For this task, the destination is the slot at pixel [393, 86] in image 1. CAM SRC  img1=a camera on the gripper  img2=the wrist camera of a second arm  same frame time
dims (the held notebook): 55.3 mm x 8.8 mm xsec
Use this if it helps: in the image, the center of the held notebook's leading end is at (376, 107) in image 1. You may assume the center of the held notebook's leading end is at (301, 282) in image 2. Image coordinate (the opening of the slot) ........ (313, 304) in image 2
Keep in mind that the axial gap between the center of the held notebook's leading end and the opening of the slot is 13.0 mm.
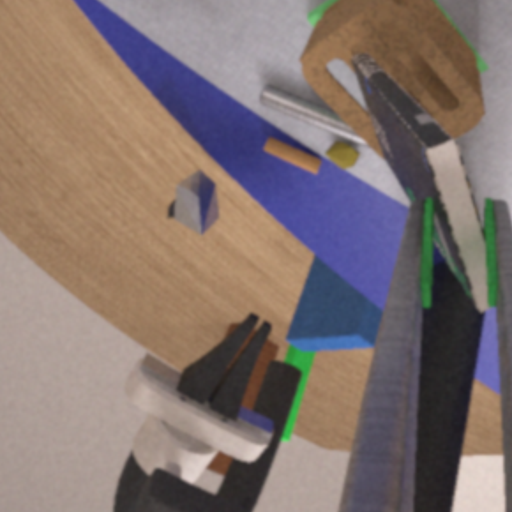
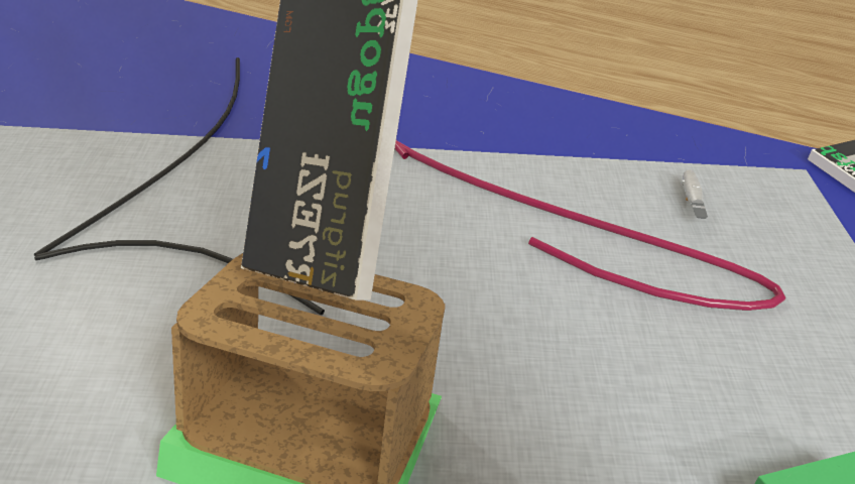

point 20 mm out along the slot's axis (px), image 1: (390, 110)
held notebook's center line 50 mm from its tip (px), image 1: (401, 143)
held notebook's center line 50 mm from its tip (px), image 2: (323, 134)
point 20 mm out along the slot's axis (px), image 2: (315, 255)
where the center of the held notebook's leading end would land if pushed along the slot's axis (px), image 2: (299, 315)
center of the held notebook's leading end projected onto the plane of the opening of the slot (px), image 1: (378, 92)

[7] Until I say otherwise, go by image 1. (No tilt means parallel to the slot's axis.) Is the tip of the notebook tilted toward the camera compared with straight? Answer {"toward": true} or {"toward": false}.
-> {"toward": false}

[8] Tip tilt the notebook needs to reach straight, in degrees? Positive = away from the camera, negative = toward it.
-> -20.8°

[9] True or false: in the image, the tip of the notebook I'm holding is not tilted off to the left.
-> False

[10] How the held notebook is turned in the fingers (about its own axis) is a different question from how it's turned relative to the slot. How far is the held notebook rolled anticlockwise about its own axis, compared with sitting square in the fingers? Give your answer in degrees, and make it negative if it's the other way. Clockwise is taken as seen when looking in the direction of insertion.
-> +15.5

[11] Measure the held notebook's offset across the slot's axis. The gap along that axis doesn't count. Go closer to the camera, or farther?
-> Closer.

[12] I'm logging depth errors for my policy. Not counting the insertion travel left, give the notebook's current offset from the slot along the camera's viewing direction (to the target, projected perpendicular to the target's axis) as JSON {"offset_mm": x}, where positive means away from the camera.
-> {"offset_mm": 4.8}

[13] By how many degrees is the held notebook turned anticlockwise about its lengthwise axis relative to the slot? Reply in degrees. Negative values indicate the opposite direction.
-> -22.7

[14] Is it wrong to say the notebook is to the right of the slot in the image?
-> Yes

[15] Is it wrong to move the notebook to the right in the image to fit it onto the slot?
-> No

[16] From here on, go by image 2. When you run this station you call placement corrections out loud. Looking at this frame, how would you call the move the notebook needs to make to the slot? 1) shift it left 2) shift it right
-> 2

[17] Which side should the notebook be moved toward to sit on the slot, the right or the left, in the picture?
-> right

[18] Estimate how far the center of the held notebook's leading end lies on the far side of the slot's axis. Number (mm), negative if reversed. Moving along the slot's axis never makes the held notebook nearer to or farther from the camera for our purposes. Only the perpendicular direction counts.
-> -6.8

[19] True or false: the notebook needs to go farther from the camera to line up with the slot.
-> True
